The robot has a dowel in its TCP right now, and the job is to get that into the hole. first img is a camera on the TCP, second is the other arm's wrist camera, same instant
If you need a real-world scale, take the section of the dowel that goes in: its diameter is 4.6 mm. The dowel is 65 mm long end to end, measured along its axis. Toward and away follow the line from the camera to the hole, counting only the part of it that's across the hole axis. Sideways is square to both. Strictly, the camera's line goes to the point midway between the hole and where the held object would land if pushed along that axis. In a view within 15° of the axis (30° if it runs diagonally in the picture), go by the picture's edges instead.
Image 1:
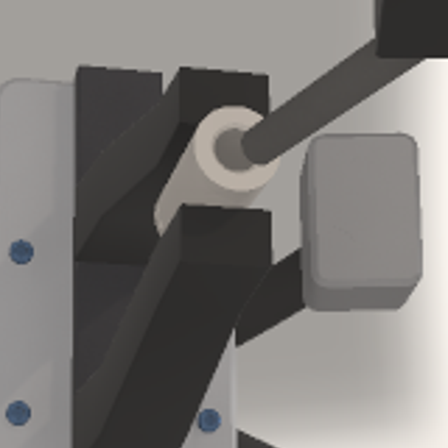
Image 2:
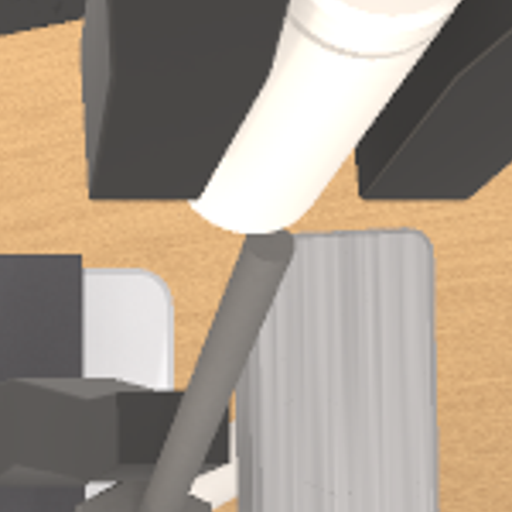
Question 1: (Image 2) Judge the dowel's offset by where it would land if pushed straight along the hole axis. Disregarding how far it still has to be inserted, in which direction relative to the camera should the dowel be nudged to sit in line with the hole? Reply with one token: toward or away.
toward
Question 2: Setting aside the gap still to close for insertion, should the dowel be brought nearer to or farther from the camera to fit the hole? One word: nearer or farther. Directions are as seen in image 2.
nearer
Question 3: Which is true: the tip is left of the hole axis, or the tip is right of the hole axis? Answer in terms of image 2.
right
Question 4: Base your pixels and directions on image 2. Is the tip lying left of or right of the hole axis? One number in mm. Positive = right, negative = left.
5
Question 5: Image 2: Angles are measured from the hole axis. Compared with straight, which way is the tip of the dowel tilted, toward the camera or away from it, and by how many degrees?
Away from the camera, 13°
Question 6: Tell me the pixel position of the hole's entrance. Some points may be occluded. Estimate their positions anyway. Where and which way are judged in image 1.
(237, 148)
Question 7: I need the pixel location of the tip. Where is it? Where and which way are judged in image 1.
(258, 146)
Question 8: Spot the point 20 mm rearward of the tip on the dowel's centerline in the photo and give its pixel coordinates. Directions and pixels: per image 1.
(361, 75)
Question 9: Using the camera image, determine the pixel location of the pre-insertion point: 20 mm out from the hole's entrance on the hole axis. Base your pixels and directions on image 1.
(282, 78)
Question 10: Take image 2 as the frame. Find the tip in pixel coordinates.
(270, 242)
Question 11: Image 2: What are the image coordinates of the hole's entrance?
(247, 163)
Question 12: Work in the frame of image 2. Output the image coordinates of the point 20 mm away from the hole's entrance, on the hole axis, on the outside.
(178, 277)
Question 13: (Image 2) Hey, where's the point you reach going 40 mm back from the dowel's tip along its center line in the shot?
(169, 486)
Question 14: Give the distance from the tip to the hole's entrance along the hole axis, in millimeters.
19 mm
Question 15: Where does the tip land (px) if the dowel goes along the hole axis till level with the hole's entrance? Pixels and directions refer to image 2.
(349, 130)
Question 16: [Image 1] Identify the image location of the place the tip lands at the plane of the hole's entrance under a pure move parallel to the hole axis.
(217, 206)
